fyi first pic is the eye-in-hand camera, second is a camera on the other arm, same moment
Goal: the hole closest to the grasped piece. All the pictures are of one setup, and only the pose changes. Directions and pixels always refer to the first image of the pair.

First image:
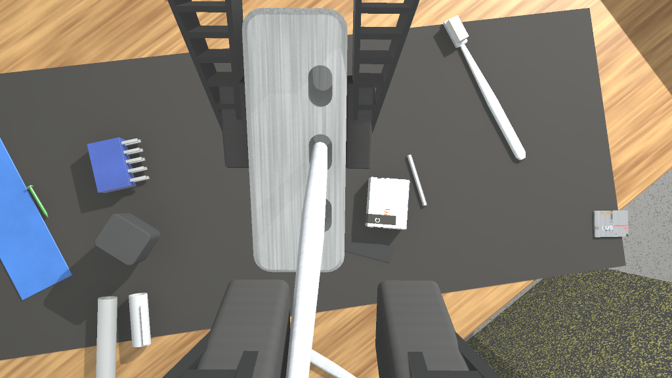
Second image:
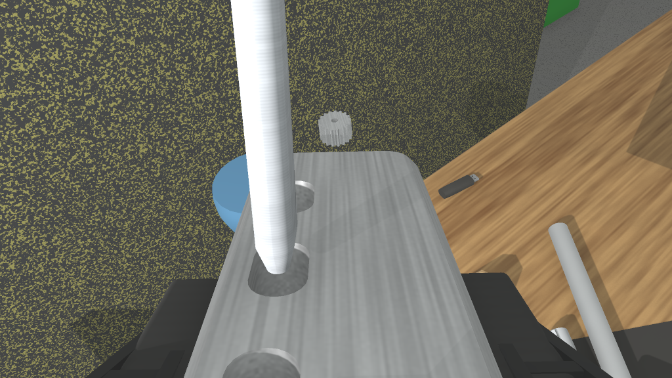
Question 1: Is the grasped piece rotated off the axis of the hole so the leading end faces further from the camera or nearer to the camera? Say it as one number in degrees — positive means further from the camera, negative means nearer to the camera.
0

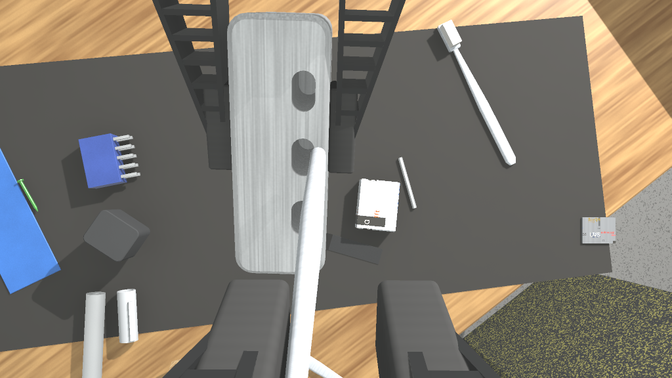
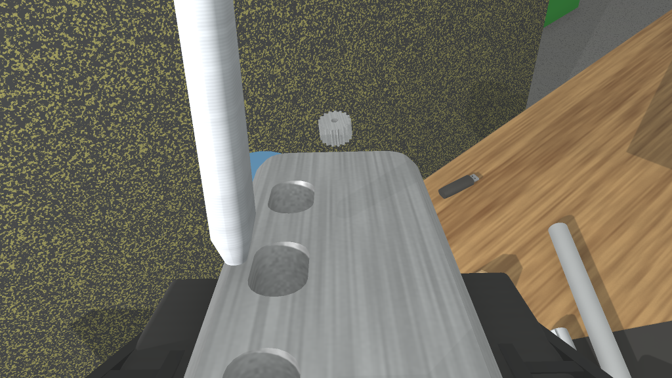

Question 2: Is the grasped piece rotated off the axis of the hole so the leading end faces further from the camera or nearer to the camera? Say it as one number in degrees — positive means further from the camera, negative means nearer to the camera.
+1

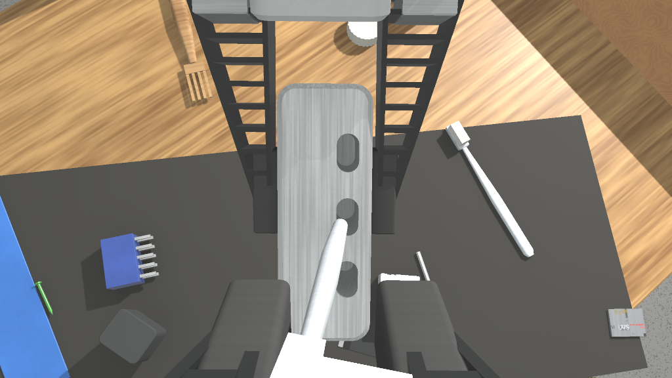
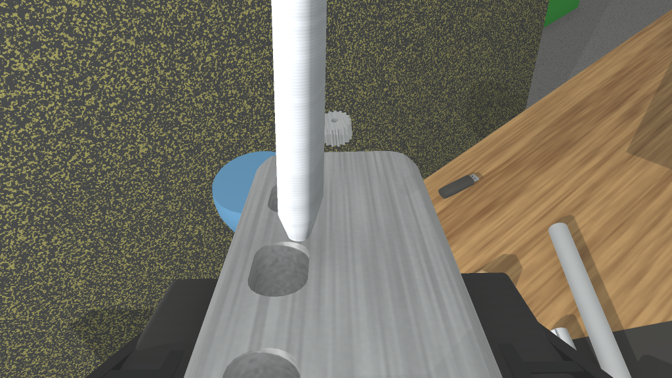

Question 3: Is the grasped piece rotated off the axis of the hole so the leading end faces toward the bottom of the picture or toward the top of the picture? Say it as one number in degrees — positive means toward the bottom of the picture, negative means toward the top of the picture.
+3

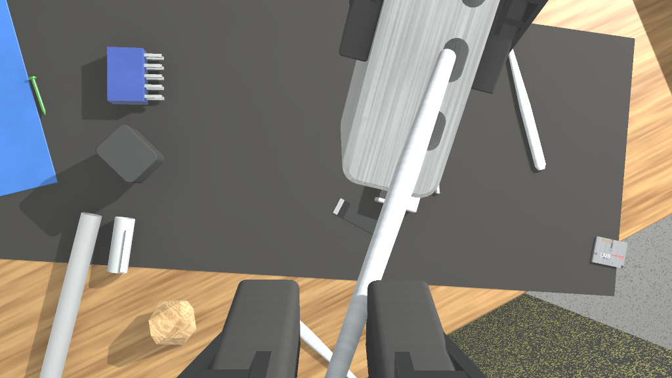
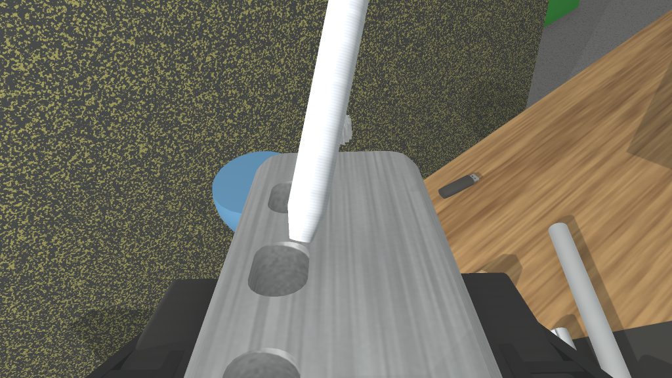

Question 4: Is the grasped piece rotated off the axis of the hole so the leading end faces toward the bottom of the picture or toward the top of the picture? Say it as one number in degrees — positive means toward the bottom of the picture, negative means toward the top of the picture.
-19

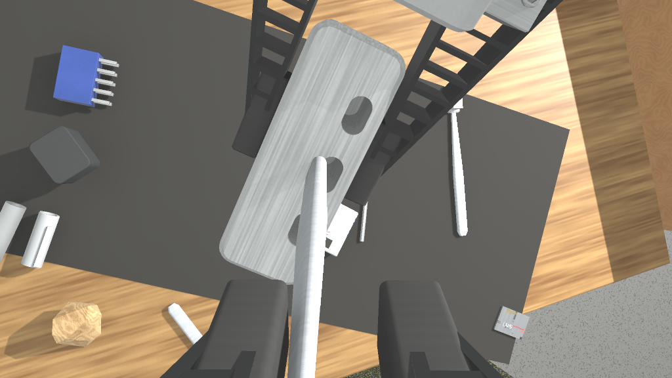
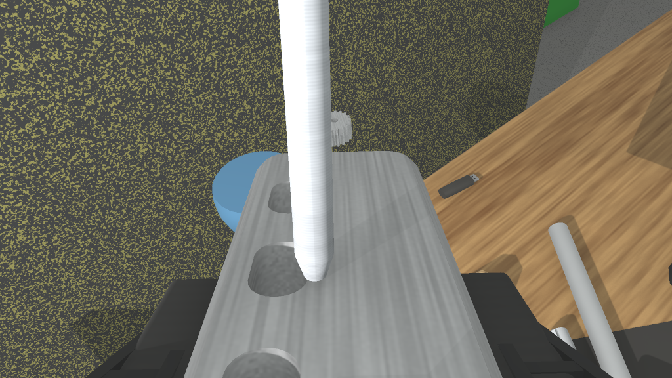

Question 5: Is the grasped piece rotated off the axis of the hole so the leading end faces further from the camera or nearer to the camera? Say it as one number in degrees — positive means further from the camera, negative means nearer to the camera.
+2
